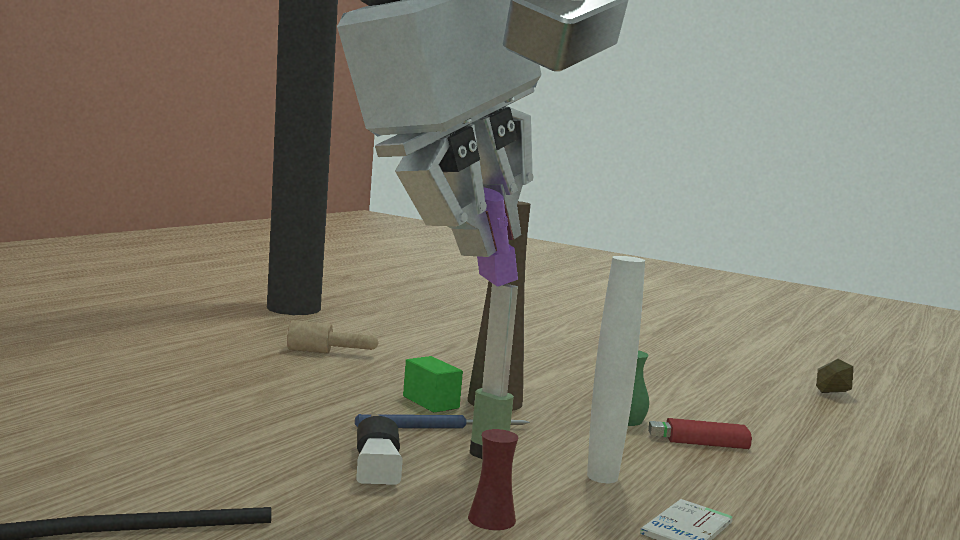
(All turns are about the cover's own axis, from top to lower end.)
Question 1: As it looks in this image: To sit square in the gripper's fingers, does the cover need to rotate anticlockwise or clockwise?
Anticlockwise

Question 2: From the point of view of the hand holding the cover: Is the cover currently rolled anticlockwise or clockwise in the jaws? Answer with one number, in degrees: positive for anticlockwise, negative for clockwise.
-23.7

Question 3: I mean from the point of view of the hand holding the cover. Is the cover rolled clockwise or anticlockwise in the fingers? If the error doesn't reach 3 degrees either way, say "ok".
Clockwise
